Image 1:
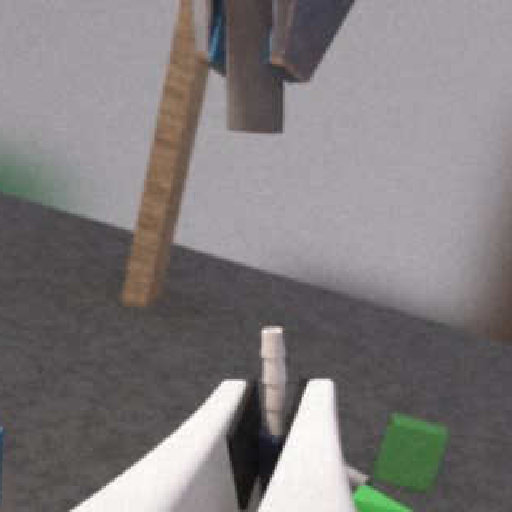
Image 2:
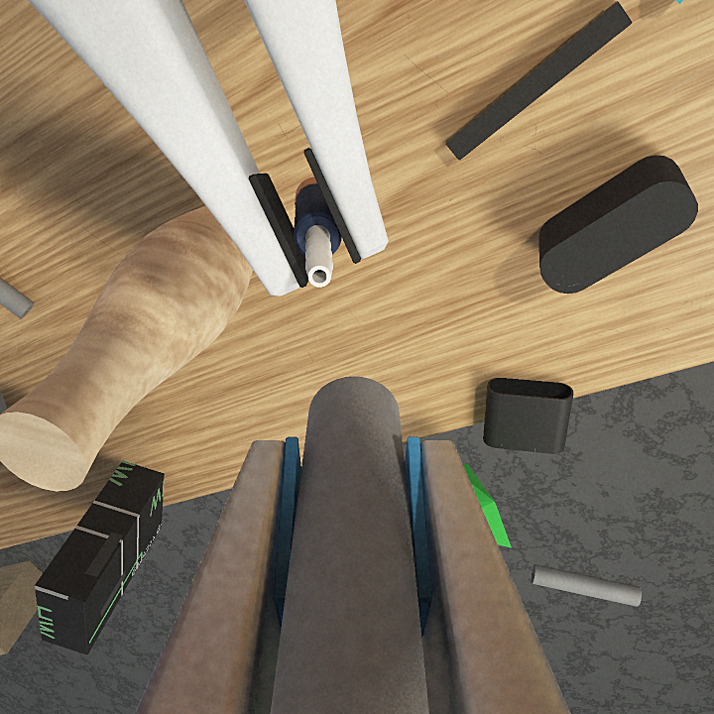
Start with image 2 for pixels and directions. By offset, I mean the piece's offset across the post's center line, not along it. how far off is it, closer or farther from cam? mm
farther, 3 mm
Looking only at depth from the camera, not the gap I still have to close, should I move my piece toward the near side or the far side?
Toward the near side.
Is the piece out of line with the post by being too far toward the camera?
No
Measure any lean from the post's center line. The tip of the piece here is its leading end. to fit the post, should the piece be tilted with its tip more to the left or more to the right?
left
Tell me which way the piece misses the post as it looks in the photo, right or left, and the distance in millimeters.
Right, 3 millimeters
